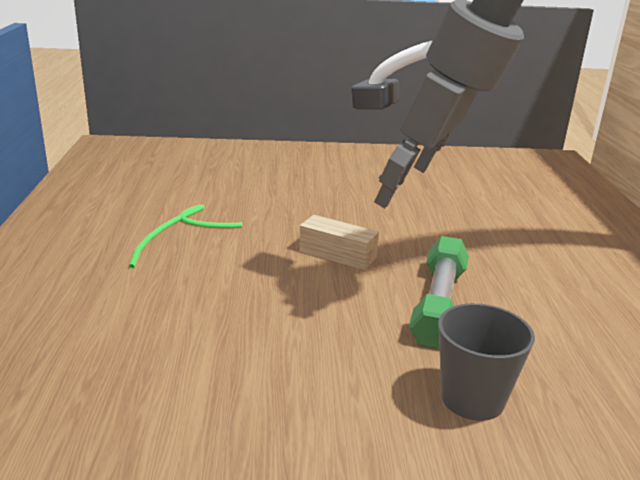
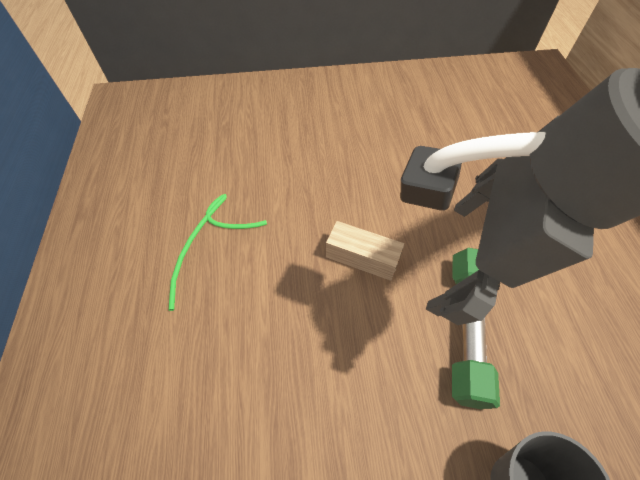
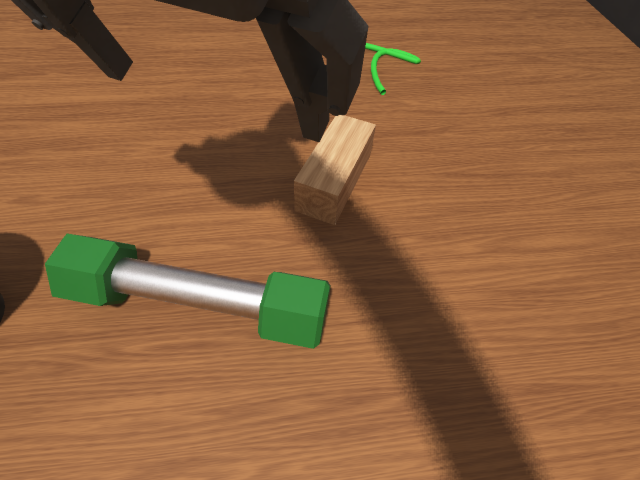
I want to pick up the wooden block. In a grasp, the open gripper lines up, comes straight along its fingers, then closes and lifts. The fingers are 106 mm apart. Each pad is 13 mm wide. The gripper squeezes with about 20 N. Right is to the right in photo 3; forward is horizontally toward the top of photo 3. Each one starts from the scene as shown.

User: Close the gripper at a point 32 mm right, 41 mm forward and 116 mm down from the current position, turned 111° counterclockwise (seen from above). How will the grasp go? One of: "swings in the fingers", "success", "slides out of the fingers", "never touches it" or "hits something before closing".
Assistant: slides out of the fingers

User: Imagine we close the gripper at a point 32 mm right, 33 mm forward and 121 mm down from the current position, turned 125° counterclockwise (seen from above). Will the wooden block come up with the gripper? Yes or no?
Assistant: No

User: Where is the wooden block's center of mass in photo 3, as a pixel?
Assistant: [336, 167]

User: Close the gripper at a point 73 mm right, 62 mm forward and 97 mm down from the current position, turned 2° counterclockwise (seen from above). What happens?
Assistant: It's held firmly, and lifts cleanly.

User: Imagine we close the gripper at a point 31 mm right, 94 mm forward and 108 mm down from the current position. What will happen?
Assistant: A finger hits the wooden block on the way in.
